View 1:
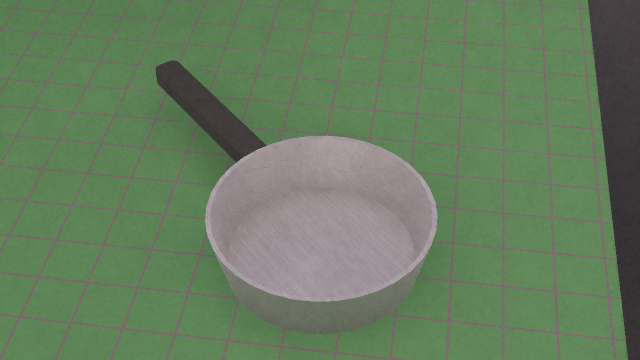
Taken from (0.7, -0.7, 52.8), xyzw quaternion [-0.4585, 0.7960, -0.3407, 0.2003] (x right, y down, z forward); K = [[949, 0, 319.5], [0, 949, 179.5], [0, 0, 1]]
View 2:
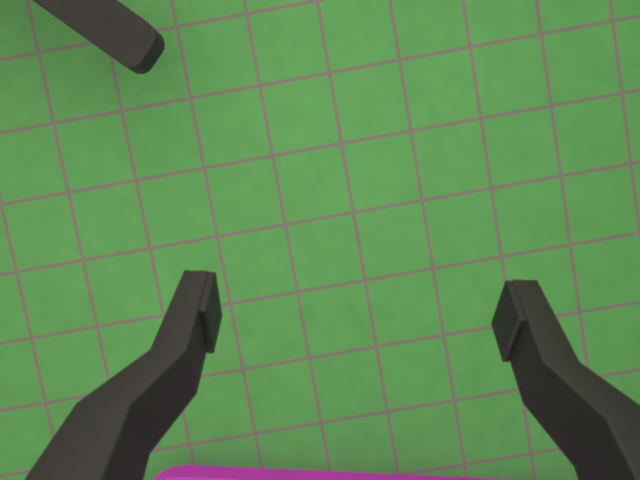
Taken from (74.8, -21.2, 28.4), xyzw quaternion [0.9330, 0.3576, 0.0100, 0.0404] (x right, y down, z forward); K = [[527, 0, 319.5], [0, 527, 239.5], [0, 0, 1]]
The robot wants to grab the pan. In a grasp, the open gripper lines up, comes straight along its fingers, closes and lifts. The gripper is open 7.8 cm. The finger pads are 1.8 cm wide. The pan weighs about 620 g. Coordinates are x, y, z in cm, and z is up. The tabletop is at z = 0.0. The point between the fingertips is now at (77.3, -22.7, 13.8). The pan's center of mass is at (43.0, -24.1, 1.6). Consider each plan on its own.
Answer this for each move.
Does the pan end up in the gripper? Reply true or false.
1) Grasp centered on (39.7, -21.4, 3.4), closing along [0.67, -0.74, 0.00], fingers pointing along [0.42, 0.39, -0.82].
false
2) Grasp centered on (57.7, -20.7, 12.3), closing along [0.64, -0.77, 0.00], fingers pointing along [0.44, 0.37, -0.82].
false
